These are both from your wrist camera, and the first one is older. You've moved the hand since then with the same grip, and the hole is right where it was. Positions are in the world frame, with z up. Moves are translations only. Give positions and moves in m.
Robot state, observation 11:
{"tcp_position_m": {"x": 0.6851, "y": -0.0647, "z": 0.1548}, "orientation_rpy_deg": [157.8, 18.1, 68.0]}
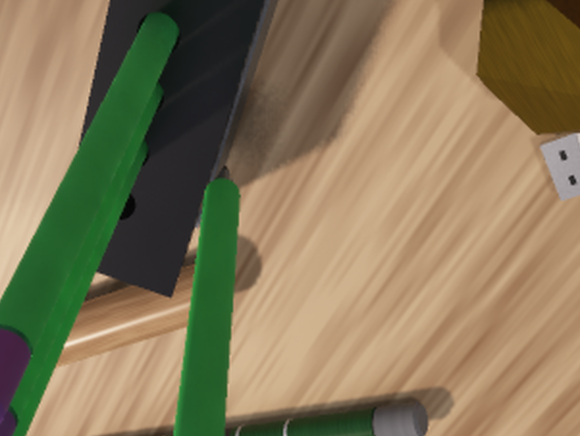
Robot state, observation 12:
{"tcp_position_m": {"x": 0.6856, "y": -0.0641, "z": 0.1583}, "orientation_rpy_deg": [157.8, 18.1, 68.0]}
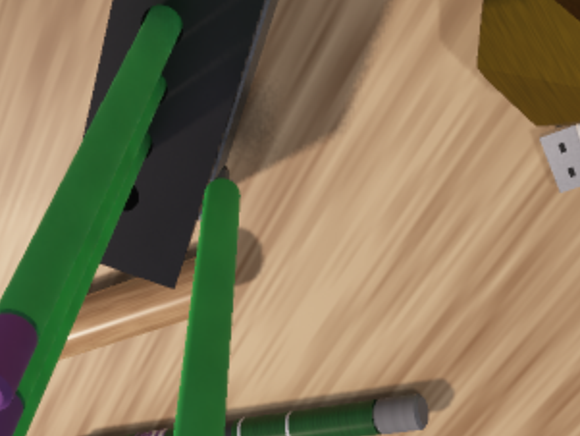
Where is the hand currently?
{"x": 0.6856, "y": -0.0641, "z": 0.1583}
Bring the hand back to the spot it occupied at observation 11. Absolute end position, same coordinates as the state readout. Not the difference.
{"x": 0.6851, "y": -0.0647, "z": 0.1548}
